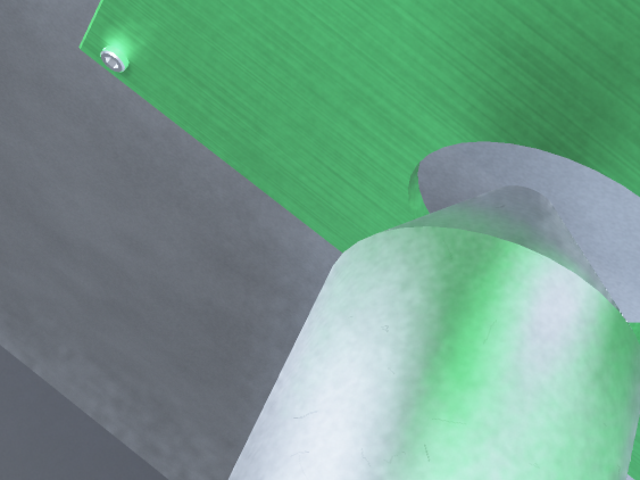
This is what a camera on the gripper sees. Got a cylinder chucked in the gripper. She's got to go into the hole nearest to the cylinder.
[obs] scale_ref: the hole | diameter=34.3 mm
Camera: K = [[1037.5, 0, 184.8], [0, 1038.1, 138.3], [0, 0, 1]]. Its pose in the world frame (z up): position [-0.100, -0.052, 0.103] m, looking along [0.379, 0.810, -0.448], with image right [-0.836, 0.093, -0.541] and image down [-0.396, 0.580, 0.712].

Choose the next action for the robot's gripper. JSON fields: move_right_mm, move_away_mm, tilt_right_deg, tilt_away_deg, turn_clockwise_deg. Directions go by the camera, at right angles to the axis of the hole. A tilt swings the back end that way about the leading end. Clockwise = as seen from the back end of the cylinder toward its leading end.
{"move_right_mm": 4.1, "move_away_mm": 5.9, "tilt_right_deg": -6, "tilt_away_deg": 11, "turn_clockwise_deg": 0}
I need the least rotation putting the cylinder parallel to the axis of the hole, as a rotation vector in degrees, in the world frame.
[-10, 7, 0]
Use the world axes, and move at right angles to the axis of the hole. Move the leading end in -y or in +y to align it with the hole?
+y
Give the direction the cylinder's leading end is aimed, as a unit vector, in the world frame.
[0.12, 0.18, -0.98]
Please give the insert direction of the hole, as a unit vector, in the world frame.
[0.00, 0.00, -1.00]
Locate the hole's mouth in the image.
(545, 246)
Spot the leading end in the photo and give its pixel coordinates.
(520, 210)
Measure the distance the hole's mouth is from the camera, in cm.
12.7 cm
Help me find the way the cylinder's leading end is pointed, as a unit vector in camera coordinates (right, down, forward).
[0.44, -0.64, 0.63]
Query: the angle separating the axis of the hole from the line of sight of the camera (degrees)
58.1°
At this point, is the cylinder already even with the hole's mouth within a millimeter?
Yes
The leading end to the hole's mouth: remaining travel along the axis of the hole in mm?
1.0 mm
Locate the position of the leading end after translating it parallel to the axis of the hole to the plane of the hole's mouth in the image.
(524, 204)
